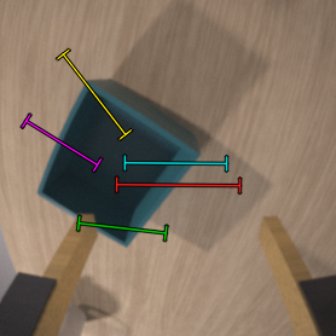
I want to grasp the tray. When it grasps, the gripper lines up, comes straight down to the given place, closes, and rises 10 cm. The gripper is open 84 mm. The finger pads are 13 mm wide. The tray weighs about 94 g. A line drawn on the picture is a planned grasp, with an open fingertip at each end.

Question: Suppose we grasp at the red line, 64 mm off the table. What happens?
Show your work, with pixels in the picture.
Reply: Open fingertips: [116, 184] and [239, 185]
Way in: clear.
Between the pads: nothing. They close 8 mm short of it.
Answer: The fingers miss it, and close on air.
